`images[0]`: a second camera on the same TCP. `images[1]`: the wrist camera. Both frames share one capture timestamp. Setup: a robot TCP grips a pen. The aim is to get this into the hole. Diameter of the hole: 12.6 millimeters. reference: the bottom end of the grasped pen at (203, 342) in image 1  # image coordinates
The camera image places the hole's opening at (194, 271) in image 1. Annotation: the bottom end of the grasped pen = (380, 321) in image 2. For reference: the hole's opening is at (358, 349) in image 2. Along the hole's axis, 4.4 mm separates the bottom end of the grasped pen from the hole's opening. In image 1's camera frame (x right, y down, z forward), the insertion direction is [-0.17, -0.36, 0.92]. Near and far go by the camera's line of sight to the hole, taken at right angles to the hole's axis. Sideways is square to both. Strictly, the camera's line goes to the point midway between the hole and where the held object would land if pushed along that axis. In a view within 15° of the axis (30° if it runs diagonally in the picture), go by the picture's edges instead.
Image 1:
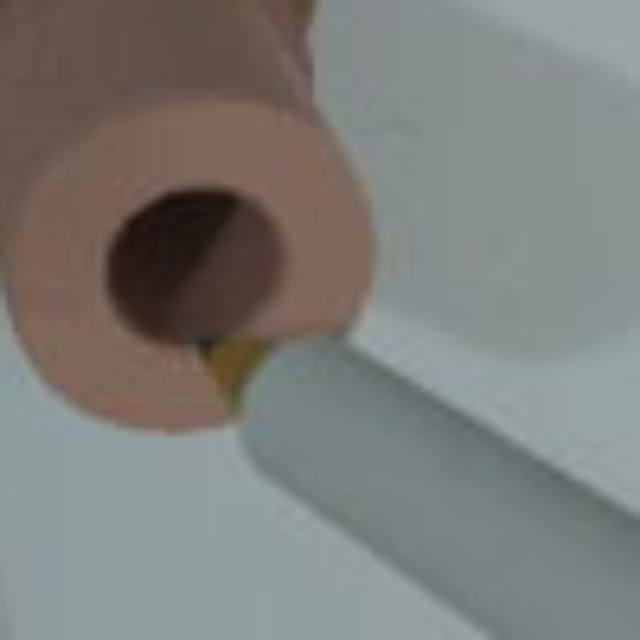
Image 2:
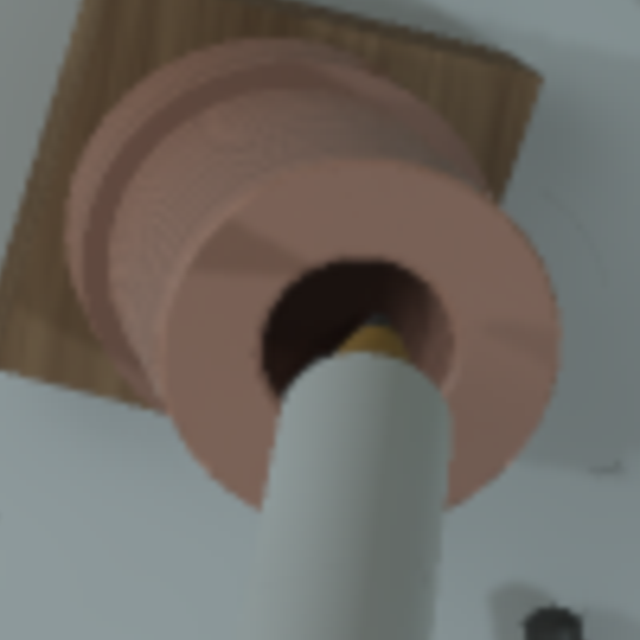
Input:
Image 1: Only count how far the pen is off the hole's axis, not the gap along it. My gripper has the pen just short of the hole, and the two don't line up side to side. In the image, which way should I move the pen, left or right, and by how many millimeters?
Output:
Right, 1.4 mm
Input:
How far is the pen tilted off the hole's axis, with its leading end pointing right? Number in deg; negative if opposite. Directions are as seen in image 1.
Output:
-16.9
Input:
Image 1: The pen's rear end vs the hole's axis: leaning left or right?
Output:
Right
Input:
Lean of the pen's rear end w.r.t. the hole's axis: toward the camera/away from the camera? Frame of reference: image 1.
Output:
Toward
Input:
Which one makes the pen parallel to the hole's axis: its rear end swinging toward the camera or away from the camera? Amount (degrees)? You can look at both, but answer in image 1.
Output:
Away, 5.5 degrees
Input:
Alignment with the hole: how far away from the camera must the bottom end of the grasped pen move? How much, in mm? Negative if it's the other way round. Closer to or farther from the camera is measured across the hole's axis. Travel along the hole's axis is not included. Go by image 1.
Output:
-2.8
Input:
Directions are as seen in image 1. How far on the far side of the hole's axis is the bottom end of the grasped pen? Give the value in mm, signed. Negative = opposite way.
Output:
2.8
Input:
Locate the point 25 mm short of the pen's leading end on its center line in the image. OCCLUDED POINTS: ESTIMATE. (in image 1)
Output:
(380, 457)
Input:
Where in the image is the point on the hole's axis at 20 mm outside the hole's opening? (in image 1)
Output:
(260, 421)
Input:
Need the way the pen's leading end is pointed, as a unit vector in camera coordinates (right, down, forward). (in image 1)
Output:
[-0.40, -0.15, 0.90]
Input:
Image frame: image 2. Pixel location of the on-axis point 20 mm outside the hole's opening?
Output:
(424, 433)
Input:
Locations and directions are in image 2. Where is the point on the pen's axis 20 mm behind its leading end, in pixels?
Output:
(360, 458)
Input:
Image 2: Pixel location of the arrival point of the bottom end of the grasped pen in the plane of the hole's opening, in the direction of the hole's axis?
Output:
(366, 305)
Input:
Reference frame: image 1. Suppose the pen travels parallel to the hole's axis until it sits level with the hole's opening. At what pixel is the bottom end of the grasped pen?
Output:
(189, 311)
